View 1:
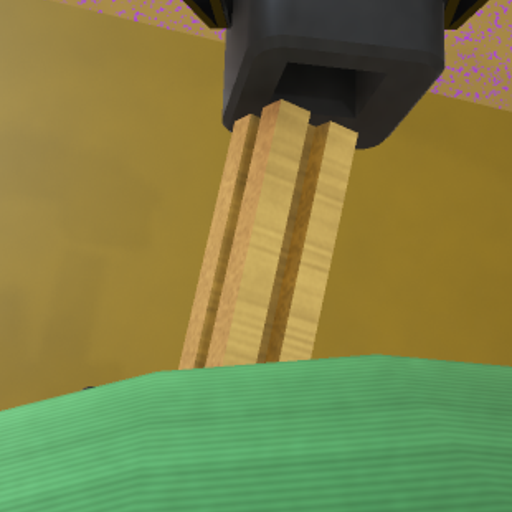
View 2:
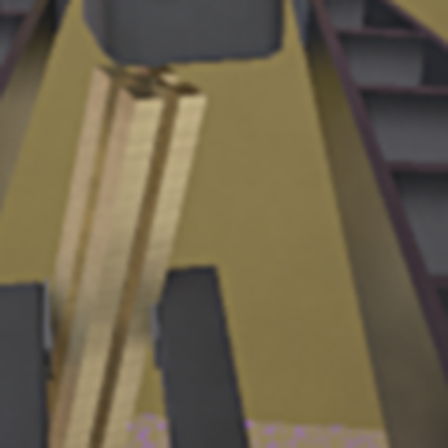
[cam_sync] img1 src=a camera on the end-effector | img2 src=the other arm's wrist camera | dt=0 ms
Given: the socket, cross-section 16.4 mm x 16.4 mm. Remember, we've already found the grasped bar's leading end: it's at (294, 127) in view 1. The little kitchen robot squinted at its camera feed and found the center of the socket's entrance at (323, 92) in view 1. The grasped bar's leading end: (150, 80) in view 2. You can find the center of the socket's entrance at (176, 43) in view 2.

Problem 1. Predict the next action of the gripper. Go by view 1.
Swing the grasped bar's rear end 11° right and 3° to the near side, pivoting on its tip. Turn it 20° counterclockwise, as seen from its rear end. Move the grasped bar 4.7 mm right and 1.0 mm to the far side. Then push it straight in.

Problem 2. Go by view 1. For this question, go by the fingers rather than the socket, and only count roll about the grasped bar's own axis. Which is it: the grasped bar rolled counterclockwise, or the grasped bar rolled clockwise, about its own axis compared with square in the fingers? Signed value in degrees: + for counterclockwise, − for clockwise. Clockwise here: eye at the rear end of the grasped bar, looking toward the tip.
-26

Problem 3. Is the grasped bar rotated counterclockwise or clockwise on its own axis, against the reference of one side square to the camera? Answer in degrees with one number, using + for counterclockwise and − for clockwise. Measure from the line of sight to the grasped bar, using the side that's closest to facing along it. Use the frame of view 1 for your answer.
-29

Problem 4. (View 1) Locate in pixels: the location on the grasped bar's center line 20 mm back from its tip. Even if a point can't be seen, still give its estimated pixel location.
(269, 242)

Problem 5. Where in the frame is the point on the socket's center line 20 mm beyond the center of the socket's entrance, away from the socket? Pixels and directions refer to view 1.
(321, 205)

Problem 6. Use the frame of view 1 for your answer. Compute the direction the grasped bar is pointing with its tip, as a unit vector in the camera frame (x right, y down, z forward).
[0.22, -0.97, 0.11]

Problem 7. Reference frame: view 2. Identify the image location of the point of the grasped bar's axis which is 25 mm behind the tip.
(125, 199)

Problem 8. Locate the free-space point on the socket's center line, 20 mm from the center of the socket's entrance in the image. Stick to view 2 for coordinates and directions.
(174, 146)

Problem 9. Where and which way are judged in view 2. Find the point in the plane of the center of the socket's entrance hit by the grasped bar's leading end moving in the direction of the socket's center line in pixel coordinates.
(150, 44)

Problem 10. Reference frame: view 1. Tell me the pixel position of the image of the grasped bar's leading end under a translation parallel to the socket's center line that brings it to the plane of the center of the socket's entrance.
(295, 89)
